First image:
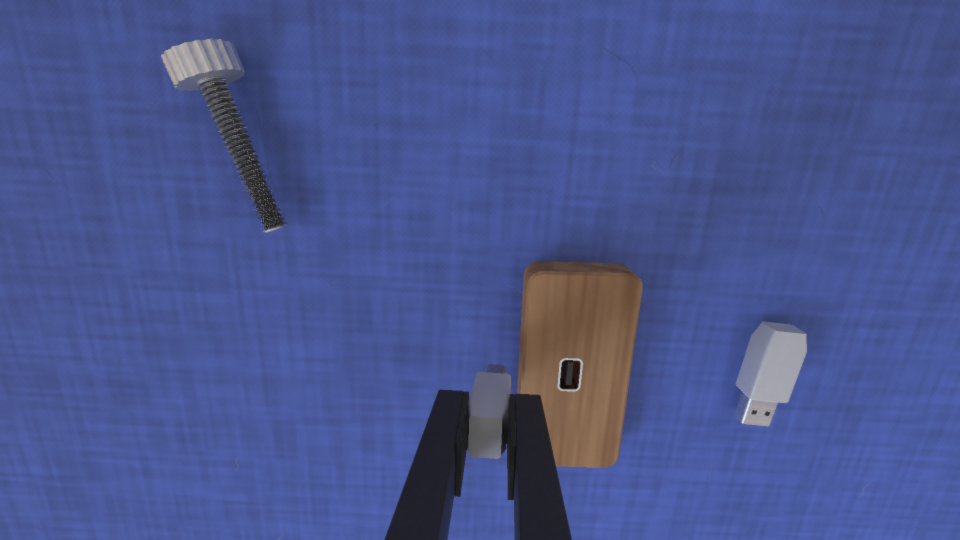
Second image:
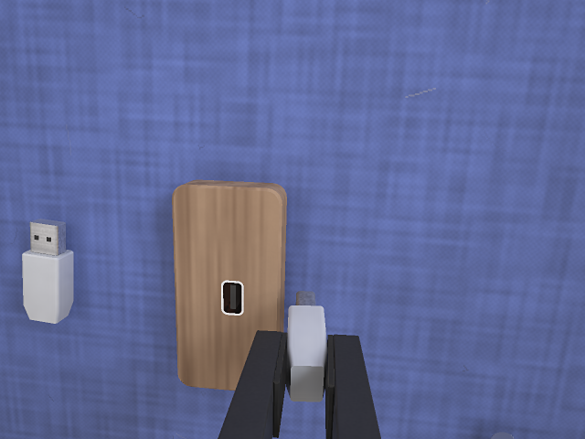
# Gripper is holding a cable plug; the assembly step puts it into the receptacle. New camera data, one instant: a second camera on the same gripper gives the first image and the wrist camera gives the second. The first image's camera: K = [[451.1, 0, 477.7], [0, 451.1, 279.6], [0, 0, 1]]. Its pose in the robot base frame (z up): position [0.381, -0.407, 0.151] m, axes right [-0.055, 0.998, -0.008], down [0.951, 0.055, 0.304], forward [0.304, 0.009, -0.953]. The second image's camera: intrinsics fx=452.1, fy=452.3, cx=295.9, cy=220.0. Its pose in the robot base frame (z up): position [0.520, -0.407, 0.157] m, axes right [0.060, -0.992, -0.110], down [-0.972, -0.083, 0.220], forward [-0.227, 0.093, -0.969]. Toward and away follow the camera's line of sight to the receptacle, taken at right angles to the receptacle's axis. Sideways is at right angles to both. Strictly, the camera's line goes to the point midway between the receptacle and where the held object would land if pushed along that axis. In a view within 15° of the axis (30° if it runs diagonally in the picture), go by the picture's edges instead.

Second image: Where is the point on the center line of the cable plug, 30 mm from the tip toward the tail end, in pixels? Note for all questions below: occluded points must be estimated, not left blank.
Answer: (306, 363)
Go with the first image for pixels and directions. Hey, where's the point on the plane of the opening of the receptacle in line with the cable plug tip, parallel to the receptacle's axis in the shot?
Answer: (495, 374)
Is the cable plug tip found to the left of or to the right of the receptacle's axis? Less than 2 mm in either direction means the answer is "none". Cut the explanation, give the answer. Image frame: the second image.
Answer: Right
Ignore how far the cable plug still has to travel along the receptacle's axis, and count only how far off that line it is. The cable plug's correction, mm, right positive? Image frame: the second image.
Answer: -23.7 mm
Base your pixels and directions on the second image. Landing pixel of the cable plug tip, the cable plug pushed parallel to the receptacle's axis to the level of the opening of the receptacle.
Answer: (306, 301)
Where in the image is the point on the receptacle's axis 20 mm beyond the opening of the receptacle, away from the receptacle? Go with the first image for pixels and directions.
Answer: (582, 408)
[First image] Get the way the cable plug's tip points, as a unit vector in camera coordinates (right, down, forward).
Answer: [0.11, -0.17, 0.98]
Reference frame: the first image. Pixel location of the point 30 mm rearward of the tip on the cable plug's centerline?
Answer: (487, 422)
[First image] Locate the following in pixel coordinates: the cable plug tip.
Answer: (495, 379)
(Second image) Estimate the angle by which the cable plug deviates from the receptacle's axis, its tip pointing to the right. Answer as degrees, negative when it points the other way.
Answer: -8
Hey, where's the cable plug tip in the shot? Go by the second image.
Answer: (305, 305)
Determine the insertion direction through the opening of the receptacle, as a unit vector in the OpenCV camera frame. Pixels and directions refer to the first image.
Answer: [0.01, -0.30, 0.95]
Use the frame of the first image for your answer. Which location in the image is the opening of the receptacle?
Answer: (570, 374)
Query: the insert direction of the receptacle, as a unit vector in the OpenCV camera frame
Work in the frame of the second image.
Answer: [0.11, -0.22, 0.97]
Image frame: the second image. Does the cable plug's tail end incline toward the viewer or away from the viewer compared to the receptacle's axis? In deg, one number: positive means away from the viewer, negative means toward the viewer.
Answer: 5
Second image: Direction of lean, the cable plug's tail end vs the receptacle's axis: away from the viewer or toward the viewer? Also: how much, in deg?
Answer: Away, 5 degrees
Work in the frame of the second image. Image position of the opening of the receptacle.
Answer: (232, 298)
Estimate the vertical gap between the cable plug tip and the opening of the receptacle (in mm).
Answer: 3.3 mm
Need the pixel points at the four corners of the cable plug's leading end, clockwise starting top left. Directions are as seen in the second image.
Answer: (296, 290), (315, 290), (314, 319), (295, 319)
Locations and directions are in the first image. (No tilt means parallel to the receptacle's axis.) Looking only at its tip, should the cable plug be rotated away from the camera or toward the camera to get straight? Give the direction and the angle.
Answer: Toward the camera, 9°
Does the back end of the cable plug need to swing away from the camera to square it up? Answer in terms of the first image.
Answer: Yes
